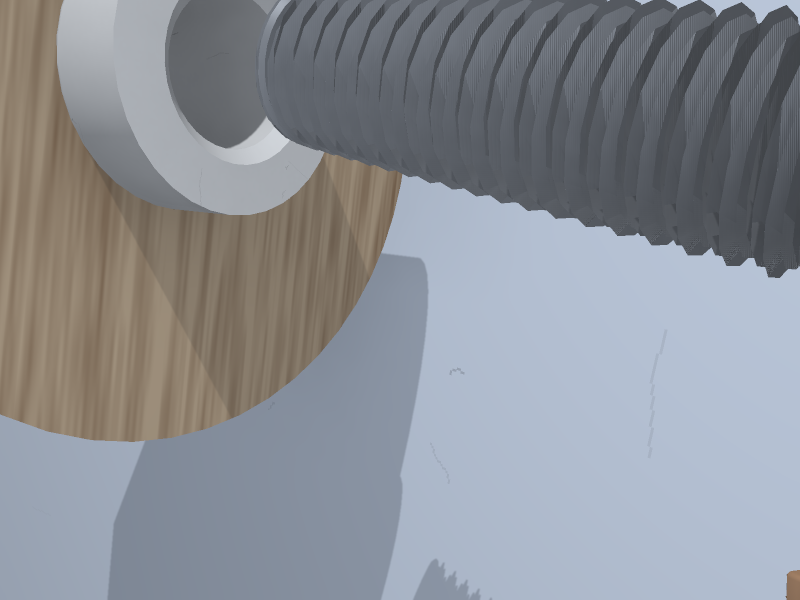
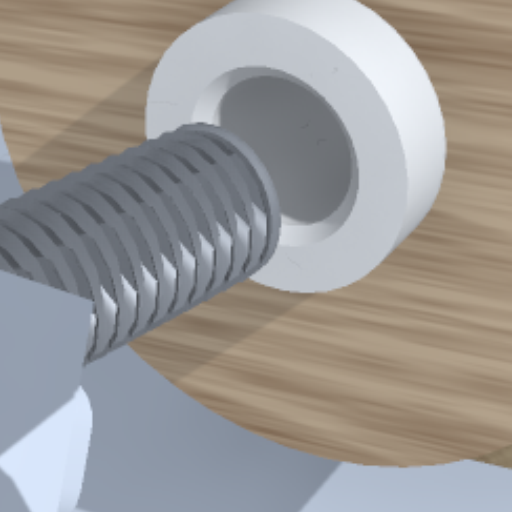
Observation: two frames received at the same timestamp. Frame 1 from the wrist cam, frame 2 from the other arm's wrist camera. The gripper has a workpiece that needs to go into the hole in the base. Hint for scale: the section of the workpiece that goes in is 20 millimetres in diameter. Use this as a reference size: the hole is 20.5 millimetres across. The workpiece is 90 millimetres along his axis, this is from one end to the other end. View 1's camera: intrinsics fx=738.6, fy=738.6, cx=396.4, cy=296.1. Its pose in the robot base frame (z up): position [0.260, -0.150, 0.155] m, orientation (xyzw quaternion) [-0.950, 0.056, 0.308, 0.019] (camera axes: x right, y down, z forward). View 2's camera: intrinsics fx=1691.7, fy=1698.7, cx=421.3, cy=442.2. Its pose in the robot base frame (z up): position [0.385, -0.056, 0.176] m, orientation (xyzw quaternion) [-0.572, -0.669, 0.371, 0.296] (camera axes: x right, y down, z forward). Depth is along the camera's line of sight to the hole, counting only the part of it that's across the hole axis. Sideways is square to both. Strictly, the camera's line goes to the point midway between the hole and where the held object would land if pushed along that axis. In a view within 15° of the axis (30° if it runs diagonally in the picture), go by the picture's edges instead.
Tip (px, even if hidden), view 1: (316,65)
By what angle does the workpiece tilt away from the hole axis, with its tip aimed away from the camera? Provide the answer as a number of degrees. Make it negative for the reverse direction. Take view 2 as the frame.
-5.4
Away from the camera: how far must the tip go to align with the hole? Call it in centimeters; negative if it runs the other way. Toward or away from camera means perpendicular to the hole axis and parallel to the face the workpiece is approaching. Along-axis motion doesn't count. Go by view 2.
0.0
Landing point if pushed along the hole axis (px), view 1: (242,70)
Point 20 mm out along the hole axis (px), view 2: (192,223)
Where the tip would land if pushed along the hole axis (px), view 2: (273,158)
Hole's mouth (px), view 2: (273,158)
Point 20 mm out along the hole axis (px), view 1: (361,62)
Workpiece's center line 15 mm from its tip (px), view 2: (137,240)
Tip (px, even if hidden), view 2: (222,199)
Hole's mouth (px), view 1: (243,70)
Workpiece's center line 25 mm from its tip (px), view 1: (482,94)
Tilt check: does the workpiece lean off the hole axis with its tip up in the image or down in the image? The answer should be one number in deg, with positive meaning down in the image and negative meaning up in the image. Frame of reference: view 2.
+9.2
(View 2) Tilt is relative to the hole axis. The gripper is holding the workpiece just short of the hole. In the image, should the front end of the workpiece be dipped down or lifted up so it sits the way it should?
up
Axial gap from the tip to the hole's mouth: 1.3 cm
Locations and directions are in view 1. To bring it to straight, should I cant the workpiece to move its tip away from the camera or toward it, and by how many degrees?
Tip toward the camera, 6.3°
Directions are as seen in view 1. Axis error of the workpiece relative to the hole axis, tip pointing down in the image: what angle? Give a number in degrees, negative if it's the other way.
-8.7
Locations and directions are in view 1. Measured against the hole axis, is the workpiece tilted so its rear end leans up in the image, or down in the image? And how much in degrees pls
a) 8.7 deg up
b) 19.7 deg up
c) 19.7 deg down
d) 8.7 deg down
d
